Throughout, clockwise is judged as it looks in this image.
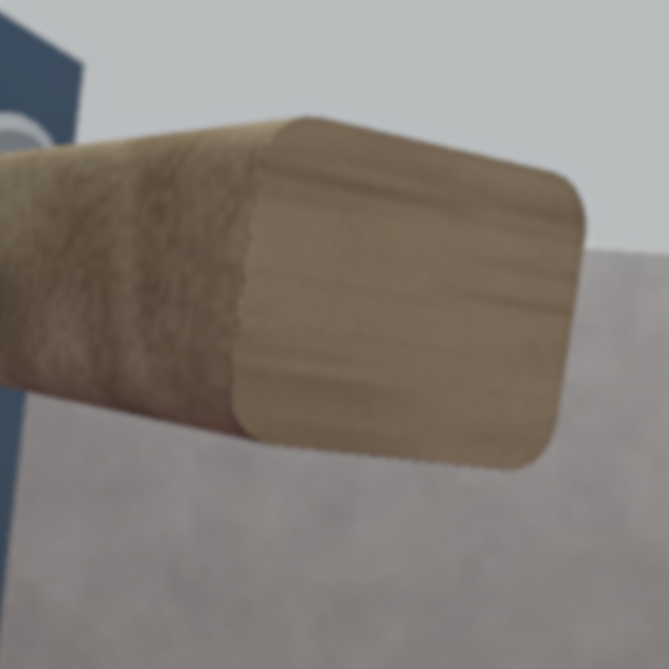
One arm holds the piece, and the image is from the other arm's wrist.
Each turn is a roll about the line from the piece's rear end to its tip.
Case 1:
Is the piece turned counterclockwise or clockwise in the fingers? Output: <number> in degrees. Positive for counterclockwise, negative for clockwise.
-12.1
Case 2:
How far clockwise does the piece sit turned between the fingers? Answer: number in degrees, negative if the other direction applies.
12.1
